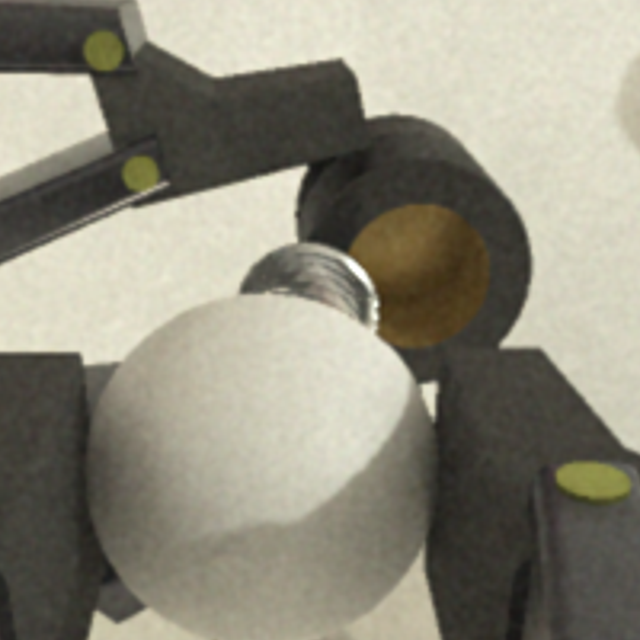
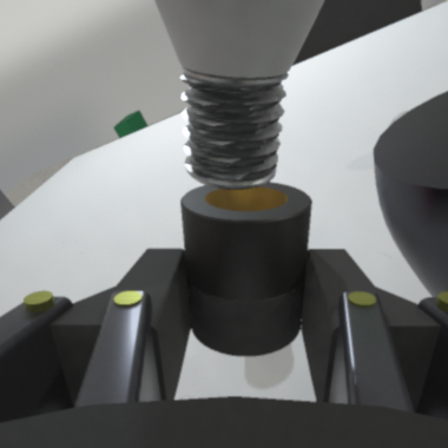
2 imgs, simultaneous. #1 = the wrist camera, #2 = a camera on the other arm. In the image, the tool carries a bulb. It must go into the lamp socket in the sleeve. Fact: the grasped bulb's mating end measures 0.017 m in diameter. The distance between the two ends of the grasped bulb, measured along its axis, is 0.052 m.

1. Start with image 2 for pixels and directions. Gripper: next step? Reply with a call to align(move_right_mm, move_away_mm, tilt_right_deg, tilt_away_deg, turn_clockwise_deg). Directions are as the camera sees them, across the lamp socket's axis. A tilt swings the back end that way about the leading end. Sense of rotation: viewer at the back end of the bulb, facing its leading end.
align(3.0, 13.6, -3, 9, 0)
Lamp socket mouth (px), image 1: (416, 278)
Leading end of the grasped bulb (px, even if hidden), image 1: (308, 307)
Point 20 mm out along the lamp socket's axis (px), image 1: (438, 331)
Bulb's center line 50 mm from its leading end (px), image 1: (237, 560)
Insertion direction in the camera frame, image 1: [-0.01, -0.47, 0.88]
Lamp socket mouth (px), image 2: (246, 197)
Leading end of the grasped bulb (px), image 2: (231, 170)
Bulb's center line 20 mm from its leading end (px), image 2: (236, 41)
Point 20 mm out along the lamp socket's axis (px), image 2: (246, 97)
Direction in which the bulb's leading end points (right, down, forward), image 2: [-0.06, 0.76, 0.65]
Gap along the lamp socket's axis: 9.2 mm
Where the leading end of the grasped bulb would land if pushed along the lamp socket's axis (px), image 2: (232, 219)
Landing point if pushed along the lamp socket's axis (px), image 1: (306, 283)
